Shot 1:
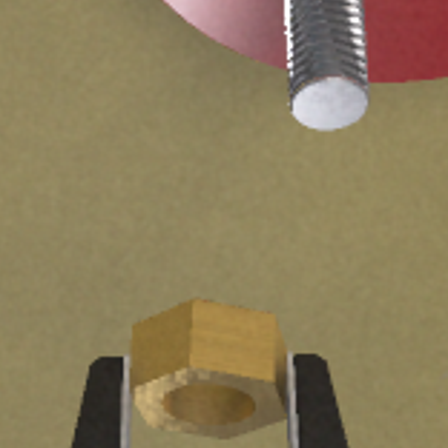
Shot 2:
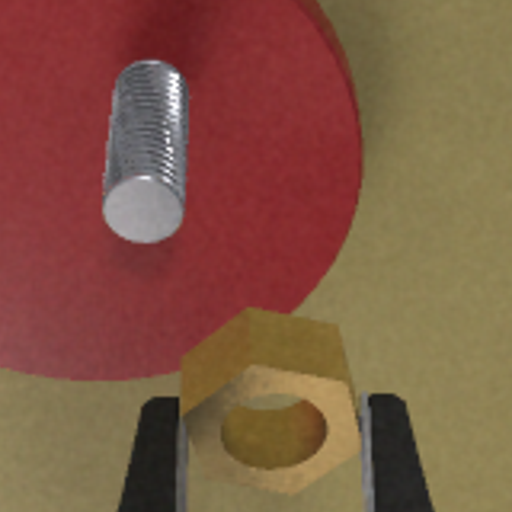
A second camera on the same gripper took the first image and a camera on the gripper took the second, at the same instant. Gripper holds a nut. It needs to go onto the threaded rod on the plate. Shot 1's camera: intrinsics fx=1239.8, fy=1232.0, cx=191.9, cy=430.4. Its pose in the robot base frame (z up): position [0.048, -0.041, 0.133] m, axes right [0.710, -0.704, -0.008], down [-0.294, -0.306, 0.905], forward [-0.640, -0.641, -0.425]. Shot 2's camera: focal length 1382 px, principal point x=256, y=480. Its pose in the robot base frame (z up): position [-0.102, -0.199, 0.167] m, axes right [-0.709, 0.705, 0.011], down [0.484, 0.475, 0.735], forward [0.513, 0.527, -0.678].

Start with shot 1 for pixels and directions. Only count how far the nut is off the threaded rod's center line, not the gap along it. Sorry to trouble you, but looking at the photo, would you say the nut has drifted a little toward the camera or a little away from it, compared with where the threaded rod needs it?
away

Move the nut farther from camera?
No

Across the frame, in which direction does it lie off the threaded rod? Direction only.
left

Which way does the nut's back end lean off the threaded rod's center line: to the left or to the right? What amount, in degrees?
Left, 2°

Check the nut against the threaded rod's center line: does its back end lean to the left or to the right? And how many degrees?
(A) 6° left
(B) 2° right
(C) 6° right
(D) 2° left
D

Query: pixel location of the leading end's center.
x=211, y=338

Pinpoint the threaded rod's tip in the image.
x=329, y=105

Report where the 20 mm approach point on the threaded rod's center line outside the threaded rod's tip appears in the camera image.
x=336, y=243

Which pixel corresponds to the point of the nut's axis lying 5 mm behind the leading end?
x=210, y=377

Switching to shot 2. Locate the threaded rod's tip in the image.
x=143, y=211

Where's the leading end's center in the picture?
x=268, y=373

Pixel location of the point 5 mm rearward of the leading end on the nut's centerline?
x=271, y=407

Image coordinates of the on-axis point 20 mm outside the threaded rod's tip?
x=135, y=323

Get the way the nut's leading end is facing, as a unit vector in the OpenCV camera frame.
[-0.05, -0.73, 0.68]

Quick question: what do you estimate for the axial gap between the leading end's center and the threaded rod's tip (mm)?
31.0 mm

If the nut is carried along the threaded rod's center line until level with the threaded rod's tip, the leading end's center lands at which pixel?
x=264, y=190

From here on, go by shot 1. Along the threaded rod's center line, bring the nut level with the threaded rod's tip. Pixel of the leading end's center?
x=212, y=120
